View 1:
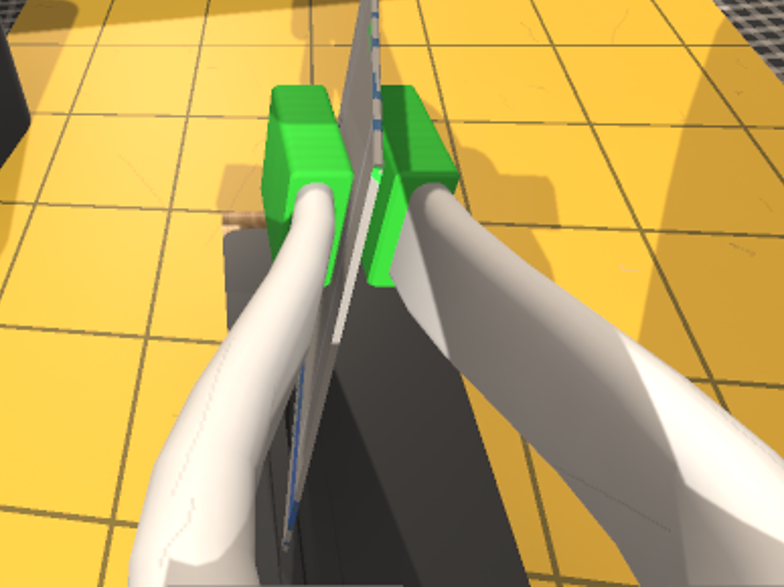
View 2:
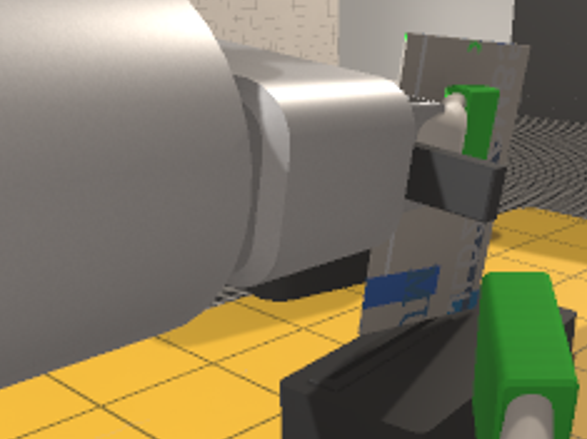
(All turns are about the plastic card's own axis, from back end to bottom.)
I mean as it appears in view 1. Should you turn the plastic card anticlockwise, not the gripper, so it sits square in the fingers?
yes
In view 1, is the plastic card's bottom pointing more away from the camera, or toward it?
away
